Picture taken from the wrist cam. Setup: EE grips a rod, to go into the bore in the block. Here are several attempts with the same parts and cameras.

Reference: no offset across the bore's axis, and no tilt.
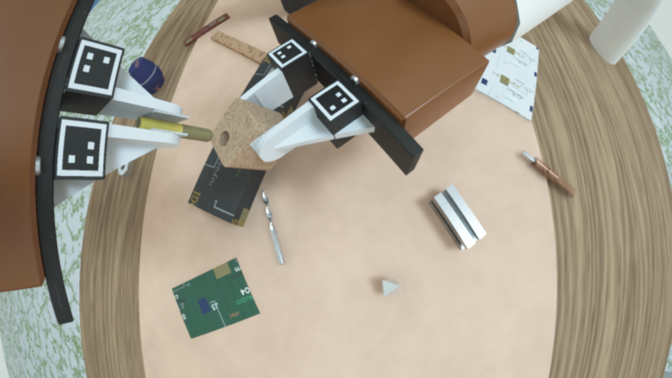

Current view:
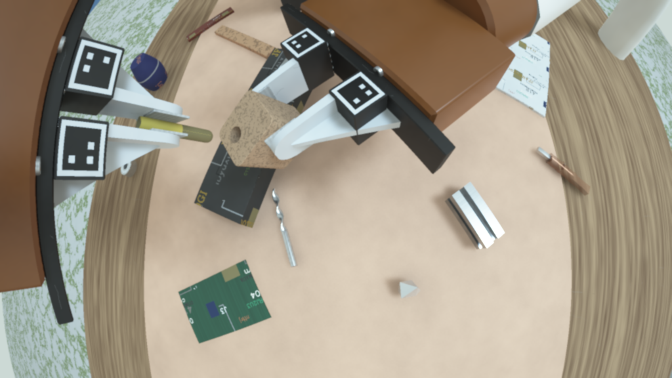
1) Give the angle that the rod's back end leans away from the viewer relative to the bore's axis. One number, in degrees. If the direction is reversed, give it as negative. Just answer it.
-0.9
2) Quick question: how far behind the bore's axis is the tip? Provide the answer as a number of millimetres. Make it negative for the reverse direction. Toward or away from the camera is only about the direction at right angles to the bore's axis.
12.2
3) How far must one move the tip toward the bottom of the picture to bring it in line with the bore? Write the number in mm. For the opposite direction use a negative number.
-2.8
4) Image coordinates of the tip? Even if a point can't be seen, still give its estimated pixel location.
(211, 137)
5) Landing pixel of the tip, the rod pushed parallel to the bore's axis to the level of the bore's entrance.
(218, 138)
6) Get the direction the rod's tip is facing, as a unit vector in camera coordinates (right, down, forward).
[0.41, 0.01, 0.91]

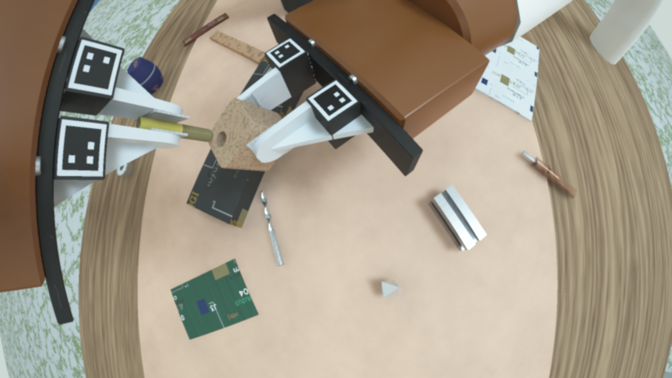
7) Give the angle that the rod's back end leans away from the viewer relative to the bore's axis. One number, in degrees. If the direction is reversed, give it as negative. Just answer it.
0.3
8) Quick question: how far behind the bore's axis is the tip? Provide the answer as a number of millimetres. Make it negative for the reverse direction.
0.0
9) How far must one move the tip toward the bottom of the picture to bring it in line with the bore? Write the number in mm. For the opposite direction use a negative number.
0.5
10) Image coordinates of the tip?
(211, 136)
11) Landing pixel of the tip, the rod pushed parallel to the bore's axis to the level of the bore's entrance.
(221, 138)
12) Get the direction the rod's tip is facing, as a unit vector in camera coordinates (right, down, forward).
[0.42, -0.01, 0.91]

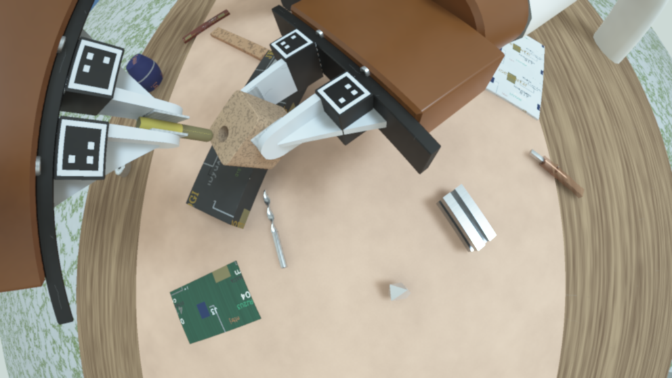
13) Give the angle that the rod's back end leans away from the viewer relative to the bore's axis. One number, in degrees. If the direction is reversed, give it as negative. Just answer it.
0.0
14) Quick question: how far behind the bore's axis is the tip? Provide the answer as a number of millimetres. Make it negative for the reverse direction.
7.2
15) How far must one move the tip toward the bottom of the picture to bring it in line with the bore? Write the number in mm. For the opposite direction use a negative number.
-1.9
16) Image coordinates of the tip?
(211, 136)
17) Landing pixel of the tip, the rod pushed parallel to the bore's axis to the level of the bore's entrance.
(213, 136)
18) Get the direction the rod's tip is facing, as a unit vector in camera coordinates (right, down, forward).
[0.42, -0.01, 0.91]

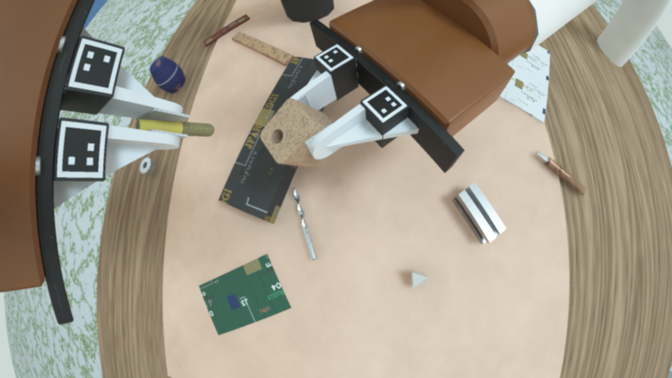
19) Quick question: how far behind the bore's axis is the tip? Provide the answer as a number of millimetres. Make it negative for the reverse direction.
14.7
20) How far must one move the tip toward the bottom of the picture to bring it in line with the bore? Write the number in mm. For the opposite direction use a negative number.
-3.6
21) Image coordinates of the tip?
(213, 130)
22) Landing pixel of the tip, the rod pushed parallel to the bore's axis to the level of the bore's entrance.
(255, 138)
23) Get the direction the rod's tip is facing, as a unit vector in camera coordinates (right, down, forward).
[0.45, -0.11, 0.89]

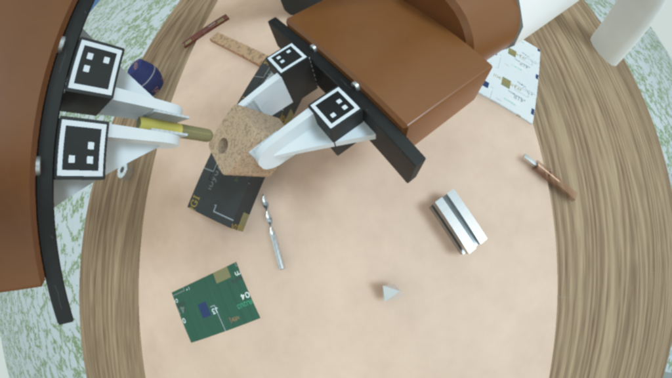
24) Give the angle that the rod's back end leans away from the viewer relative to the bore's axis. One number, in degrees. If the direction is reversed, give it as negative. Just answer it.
0.0
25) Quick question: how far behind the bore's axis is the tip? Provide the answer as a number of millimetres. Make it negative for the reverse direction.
1.7
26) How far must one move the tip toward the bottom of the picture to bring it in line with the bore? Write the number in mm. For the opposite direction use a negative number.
3.4
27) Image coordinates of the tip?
(211, 136)
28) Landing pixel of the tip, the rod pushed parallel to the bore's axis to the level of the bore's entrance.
(222, 138)
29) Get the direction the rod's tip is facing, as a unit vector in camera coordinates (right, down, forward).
[0.42, -0.01, 0.91]
